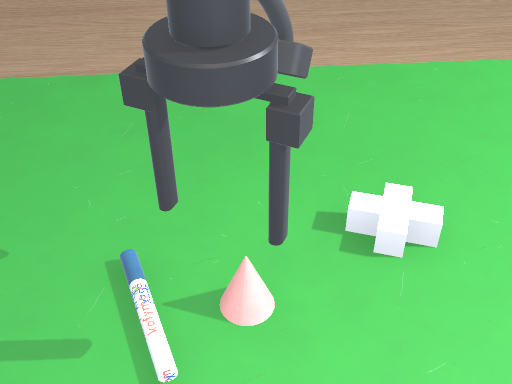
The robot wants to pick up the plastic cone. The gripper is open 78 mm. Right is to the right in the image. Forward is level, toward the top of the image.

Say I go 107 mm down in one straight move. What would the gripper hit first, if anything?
Nothing
